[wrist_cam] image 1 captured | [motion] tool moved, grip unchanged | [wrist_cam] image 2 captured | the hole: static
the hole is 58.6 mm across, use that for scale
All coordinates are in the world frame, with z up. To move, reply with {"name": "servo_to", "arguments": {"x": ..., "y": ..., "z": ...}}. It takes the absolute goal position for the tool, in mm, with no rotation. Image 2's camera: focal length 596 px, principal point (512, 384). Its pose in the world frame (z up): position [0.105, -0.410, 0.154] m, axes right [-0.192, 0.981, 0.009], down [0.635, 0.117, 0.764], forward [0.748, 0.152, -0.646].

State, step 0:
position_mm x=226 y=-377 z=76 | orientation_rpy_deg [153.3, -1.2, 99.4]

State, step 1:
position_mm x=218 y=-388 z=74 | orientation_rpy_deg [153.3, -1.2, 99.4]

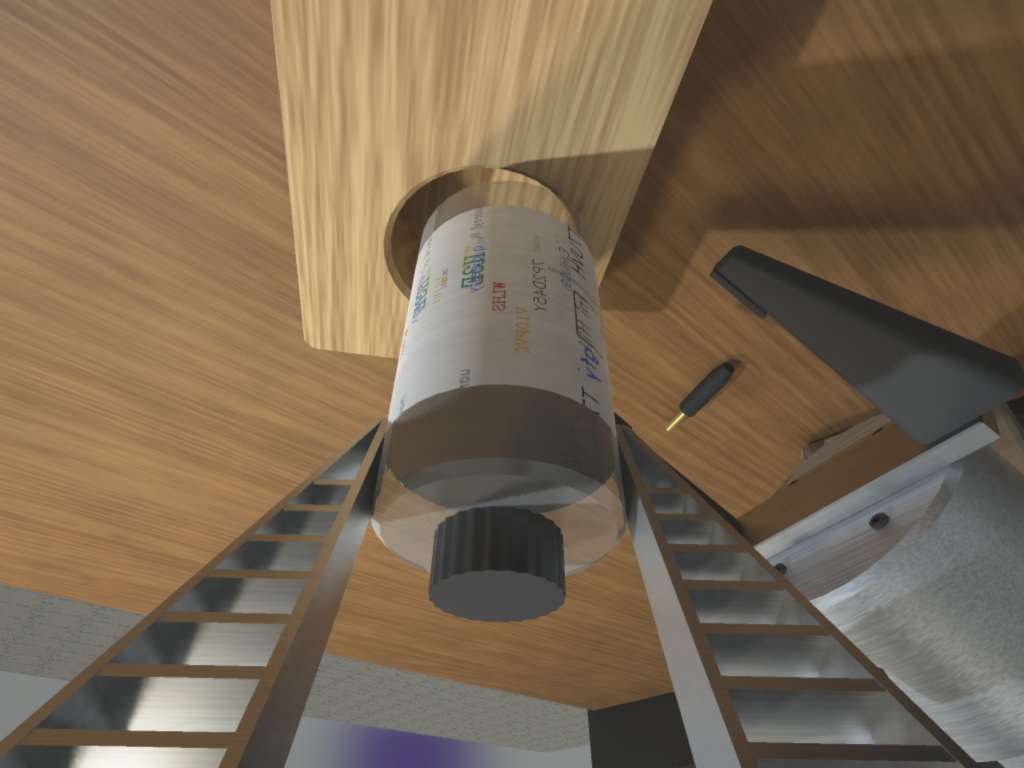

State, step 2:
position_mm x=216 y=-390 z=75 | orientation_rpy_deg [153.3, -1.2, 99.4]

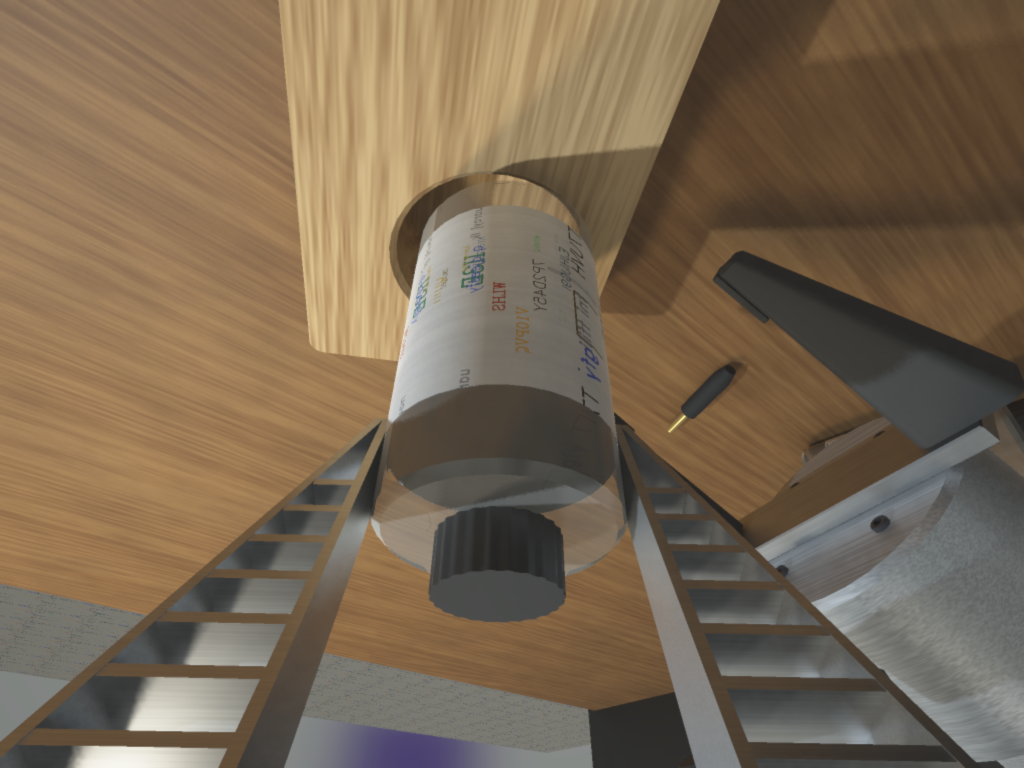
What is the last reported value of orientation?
[153.3, -1.2, 99.4]
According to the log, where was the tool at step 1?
x=218 y=-388 z=74
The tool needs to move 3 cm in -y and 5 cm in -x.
{"name": "servo_to", "arguments": {"x": 166, "y": -420, "z": 75}}
